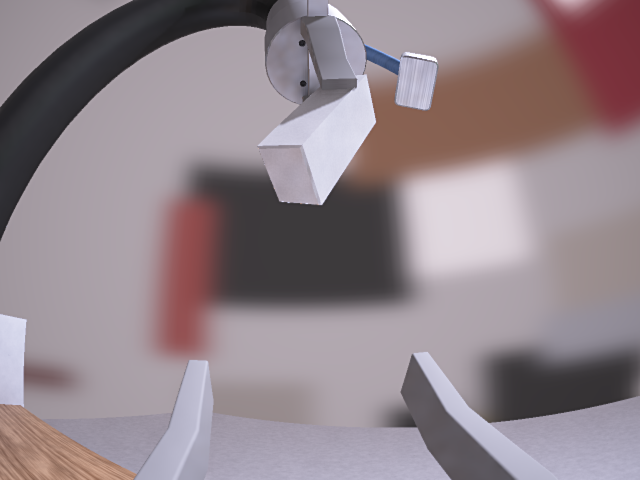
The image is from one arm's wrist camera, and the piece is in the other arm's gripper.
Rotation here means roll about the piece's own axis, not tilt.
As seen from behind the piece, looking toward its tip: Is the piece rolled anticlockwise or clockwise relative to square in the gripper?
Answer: clockwise
